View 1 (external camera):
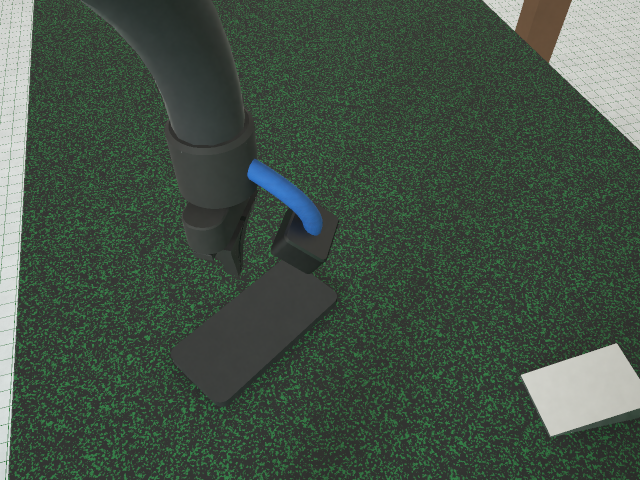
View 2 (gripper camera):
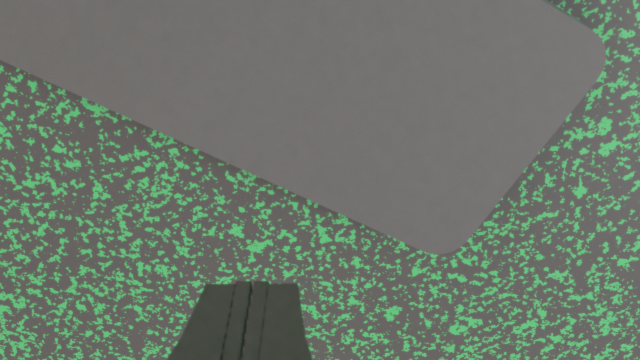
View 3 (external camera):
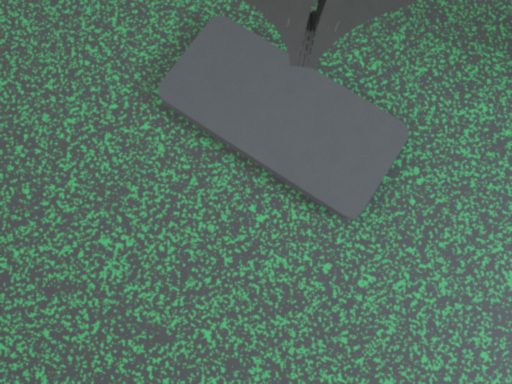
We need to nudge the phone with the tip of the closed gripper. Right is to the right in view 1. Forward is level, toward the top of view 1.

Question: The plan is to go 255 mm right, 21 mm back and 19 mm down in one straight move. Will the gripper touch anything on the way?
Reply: No
